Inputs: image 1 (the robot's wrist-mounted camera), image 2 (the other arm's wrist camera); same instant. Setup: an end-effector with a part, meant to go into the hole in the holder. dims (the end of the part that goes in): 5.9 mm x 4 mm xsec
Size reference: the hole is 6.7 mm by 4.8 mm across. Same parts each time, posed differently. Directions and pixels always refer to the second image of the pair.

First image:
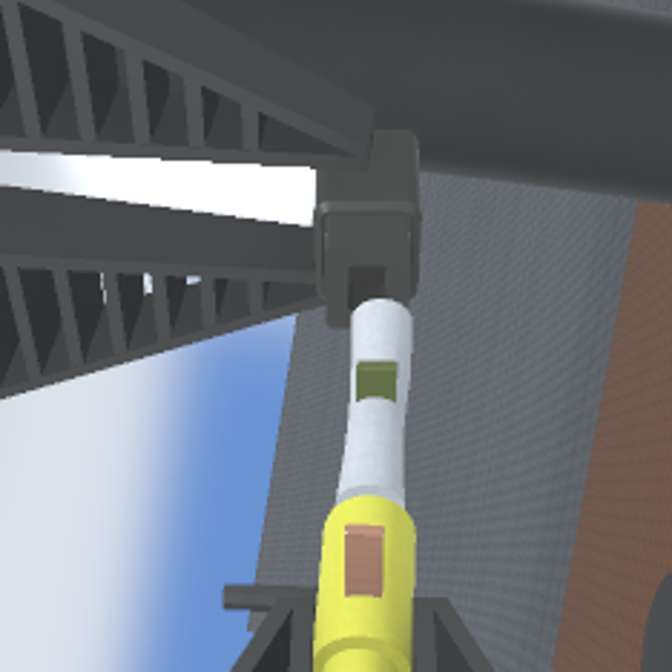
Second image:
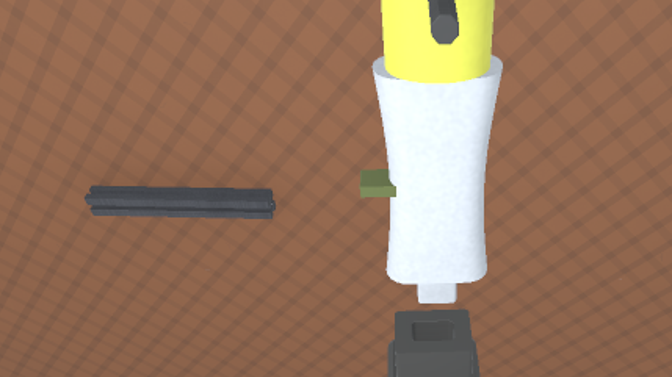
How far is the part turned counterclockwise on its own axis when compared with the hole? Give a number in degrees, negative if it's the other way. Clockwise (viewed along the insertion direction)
0
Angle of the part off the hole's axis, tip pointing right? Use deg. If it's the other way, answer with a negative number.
0
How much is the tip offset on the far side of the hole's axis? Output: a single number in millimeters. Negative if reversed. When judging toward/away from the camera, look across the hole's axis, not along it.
1.9

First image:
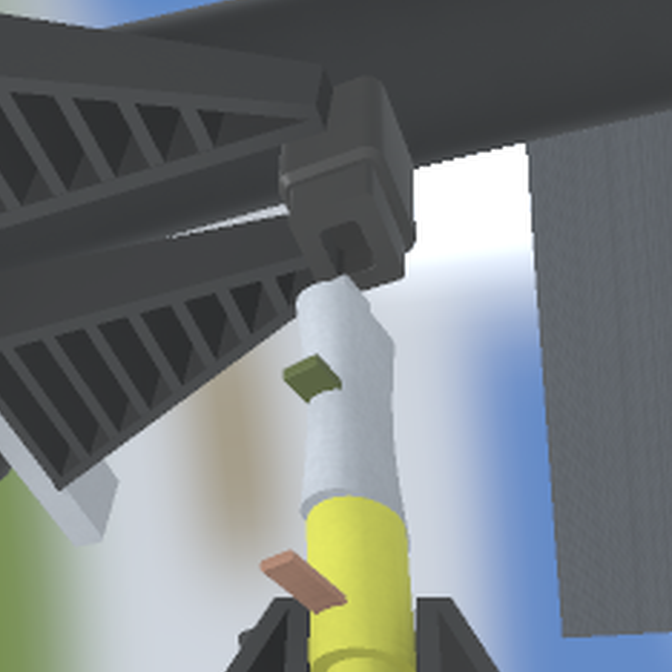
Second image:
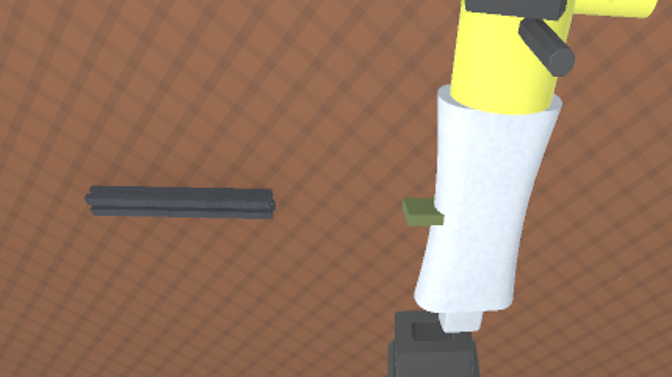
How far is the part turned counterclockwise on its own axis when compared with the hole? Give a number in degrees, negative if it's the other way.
10
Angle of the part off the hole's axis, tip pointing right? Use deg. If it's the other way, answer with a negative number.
-7
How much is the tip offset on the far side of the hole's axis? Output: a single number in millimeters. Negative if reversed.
-1.6
